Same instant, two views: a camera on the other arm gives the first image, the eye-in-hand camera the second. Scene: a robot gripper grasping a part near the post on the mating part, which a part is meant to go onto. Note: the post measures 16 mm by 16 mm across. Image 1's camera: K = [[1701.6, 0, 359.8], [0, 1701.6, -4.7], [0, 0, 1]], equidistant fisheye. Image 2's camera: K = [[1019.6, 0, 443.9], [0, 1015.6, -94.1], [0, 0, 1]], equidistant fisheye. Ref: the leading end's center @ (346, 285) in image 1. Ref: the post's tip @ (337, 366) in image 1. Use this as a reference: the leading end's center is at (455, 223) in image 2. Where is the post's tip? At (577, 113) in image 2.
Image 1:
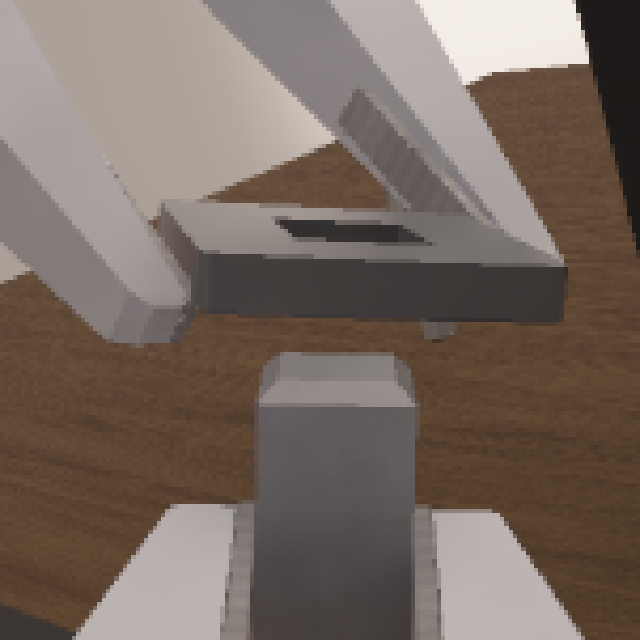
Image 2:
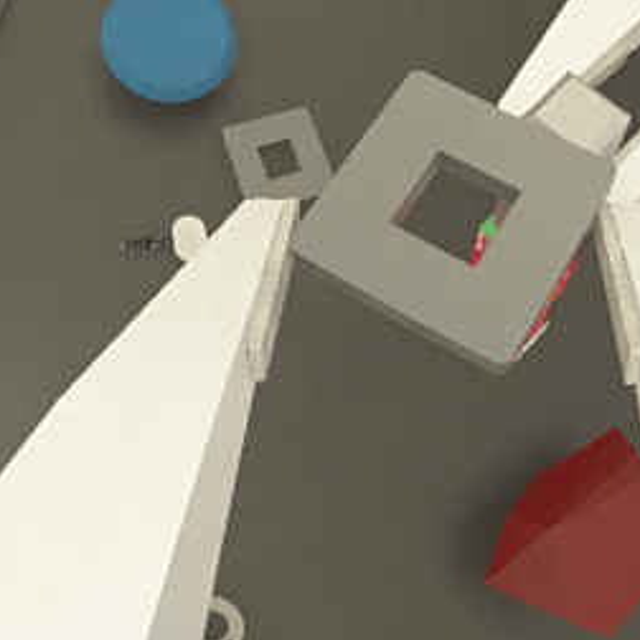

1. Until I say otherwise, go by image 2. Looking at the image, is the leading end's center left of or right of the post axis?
left

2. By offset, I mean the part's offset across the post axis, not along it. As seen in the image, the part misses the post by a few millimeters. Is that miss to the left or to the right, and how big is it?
To the left, 16.2 mm

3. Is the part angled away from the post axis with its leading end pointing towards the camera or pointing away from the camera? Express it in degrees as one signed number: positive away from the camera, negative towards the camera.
0

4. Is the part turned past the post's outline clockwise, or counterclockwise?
counterclockwise

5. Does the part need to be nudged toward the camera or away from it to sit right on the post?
Away from it

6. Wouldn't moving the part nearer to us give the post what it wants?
No

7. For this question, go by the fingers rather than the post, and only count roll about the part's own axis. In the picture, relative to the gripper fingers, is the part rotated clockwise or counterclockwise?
It's rotated clockwise.

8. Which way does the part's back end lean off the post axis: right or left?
left
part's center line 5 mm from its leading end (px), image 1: (349, 245)
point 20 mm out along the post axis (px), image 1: (340, 176)
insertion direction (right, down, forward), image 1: [-0.02, 1.00, 0.02]
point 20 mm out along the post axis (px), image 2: (595, 58)
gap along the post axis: 2.0 mm
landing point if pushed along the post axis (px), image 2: (455, 227)
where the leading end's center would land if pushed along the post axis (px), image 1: (345, 301)

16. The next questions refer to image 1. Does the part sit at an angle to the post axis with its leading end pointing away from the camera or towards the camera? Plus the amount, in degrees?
towards, 1 degree
